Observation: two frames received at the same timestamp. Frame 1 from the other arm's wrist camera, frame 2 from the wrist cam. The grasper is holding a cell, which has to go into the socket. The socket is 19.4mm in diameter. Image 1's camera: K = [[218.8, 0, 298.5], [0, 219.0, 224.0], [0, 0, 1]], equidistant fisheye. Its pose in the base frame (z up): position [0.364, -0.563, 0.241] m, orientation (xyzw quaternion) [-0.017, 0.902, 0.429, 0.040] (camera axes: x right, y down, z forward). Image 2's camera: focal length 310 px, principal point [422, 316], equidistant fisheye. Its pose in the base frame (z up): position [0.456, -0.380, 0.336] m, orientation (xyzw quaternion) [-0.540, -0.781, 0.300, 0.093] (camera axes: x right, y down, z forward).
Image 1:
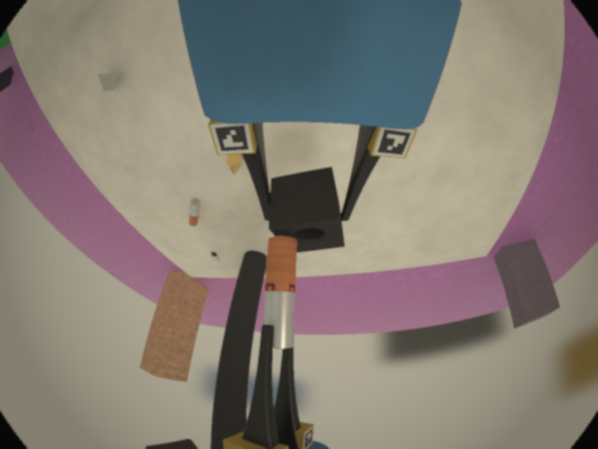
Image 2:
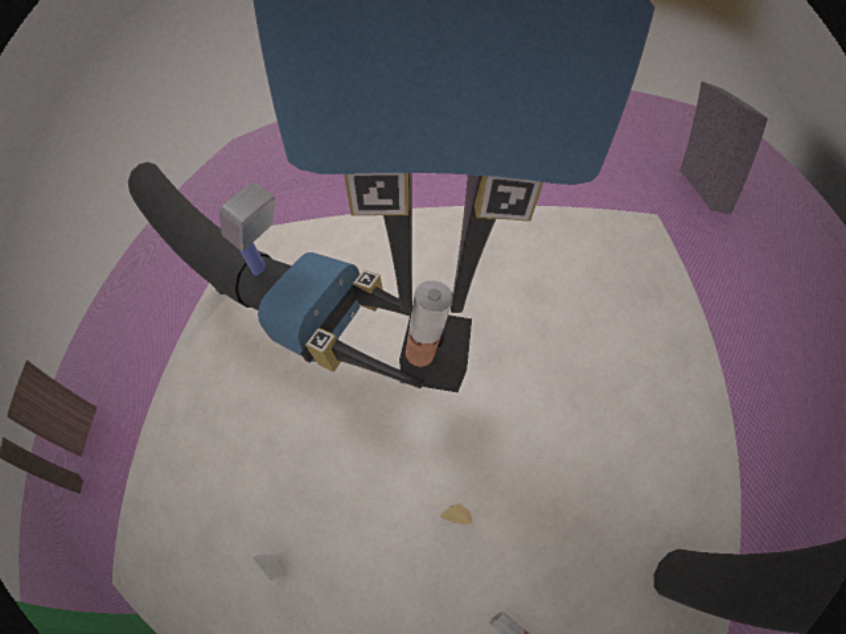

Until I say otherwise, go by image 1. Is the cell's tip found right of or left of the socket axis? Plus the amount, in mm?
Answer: left, 16.9 mm

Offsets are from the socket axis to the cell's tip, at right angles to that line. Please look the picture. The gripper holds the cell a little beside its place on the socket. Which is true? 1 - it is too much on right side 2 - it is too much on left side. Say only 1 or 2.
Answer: 2

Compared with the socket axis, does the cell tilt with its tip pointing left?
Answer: no

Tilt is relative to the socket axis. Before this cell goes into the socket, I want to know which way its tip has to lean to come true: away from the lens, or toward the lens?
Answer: Away from the lens

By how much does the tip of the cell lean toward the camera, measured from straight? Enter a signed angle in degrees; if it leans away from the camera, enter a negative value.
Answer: 5°
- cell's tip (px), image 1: [282, 240]
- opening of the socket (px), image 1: [309, 236]
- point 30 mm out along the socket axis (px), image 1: [311, 282]
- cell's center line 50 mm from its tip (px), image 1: [279, 321]
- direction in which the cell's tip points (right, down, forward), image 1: [0.03, -0.92, 0.38]
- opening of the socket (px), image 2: [430, 336]
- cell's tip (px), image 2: [419, 353]
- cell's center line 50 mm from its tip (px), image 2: [429, 312]
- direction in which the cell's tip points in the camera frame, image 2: [-0.11, 0.52, 0.85]
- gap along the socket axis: 2.4 mm
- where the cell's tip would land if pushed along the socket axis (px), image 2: [419, 355]
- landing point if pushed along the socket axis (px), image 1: [282, 236]
